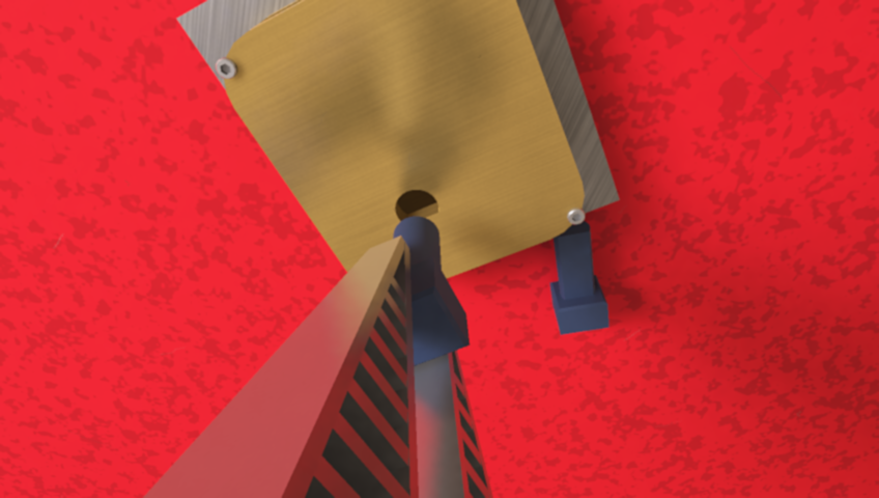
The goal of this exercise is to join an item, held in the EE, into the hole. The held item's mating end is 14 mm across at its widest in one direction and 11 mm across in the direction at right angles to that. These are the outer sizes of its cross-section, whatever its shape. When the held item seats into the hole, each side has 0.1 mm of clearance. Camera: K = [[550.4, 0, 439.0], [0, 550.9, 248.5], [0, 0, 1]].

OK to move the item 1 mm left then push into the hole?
Yes. It's already straight, so go ahead.
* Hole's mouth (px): x=416, y=209
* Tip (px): x=416, y=236
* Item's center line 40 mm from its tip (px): x=415, y=321
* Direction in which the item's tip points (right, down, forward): [-0.03, -0.53, 0.85]
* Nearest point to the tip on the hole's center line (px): x=414, y=235
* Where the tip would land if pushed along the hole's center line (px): x=418, y=210
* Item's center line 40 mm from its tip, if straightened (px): x=409, y=324
